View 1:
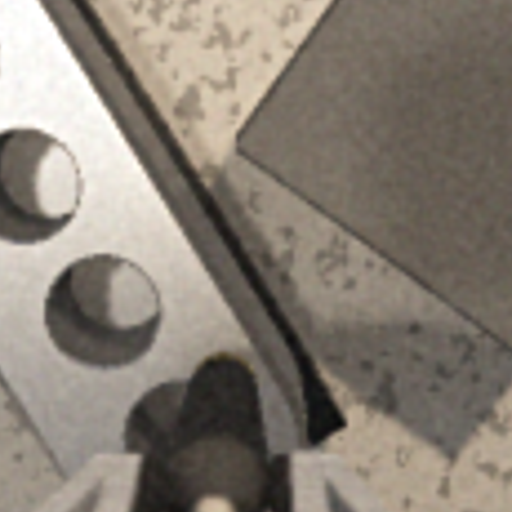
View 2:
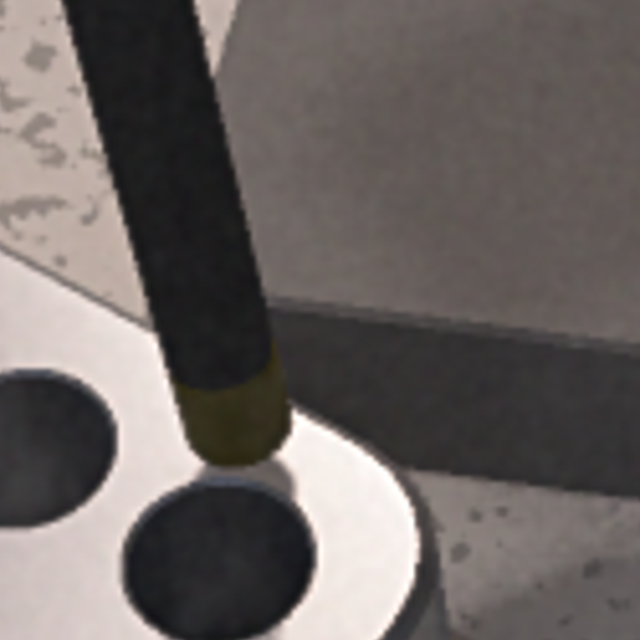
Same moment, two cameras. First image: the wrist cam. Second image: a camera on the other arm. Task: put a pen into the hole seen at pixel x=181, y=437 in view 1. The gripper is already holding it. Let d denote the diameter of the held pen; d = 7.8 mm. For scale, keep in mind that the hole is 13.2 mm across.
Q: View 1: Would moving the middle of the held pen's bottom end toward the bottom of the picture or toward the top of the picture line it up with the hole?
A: Down
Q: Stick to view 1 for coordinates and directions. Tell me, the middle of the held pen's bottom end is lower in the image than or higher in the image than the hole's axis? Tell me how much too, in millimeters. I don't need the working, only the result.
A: Higher, 7.3 mm
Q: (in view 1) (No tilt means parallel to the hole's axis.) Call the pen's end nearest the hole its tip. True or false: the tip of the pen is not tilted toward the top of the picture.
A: True
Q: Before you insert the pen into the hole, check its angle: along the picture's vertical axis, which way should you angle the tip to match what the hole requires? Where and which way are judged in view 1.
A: Up
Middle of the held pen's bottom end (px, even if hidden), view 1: (223, 384)
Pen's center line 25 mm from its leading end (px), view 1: (221, 406)
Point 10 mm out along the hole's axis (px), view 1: (178, 459)
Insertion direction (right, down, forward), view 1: [0.08, -0.23, 0.97]
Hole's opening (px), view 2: (218, 560)
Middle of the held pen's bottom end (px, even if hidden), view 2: (241, 435)
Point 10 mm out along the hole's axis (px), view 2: (199, 484)
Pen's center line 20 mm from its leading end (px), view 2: (190, 238)
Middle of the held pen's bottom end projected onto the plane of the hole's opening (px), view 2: (246, 457)
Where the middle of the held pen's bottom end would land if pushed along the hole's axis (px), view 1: (223, 379)
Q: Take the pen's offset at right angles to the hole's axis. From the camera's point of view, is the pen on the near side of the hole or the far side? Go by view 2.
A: The far side.
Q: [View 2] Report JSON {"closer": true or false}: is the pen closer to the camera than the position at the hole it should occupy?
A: {"closer": false}
